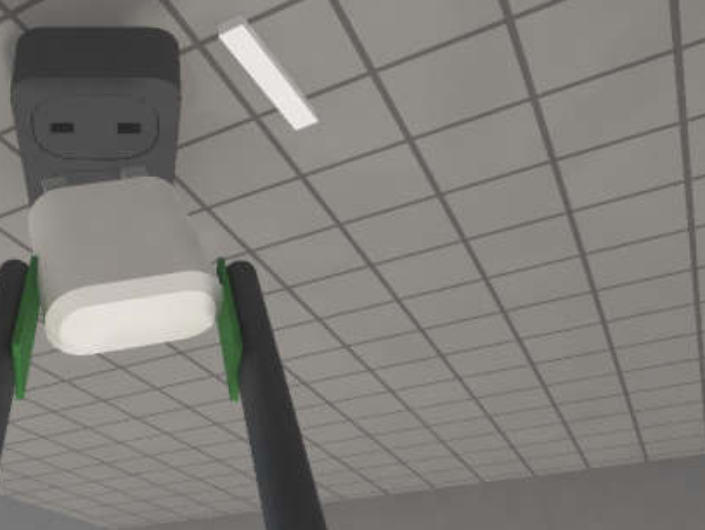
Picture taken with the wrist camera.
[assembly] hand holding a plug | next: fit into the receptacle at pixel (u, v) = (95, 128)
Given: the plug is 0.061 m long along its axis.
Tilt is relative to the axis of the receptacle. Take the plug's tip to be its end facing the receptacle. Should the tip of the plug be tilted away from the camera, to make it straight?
No
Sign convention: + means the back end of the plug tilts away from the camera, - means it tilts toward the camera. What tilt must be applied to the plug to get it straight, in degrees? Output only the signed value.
+24
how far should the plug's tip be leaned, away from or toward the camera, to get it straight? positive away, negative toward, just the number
-24°
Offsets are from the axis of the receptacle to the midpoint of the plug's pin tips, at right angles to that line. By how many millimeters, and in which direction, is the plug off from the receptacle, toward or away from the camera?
21 mm toward the camera
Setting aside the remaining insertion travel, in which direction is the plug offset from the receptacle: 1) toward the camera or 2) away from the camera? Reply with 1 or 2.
1
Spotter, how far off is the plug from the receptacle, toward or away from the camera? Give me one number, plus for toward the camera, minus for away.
+21 mm
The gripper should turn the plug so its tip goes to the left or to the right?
So the tip goes to the right.
